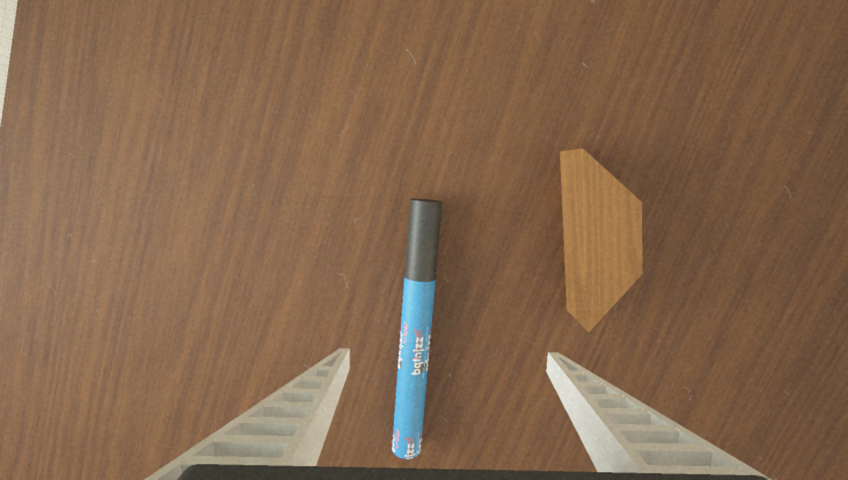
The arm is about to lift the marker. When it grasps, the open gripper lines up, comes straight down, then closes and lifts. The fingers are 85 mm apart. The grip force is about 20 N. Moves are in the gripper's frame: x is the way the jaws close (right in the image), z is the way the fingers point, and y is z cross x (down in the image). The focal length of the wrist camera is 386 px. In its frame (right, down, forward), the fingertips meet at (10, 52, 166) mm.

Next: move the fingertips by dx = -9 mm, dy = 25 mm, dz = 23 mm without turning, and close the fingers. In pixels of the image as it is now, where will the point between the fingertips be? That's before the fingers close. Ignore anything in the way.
(427, 384)

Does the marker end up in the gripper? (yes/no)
no

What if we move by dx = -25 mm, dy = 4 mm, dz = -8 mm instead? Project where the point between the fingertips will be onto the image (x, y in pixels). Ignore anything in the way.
(387, 377)

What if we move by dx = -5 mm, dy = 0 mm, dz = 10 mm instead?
(436, 349)

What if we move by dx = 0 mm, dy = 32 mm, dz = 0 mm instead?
(446, 426)
